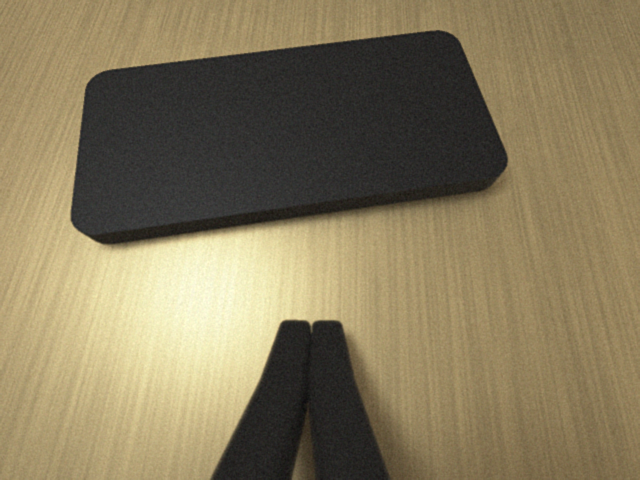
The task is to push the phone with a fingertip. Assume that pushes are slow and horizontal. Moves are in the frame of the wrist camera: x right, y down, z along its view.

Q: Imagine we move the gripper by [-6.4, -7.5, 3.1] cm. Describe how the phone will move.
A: It slides, and turns clockwise by about 35° (seen from above).

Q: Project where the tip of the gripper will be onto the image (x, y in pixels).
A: [133, 103]

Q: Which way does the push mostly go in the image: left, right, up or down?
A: up

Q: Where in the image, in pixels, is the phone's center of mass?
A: [286, 127]

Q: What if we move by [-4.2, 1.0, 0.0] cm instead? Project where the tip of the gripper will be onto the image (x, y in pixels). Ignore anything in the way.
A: [153, 375]
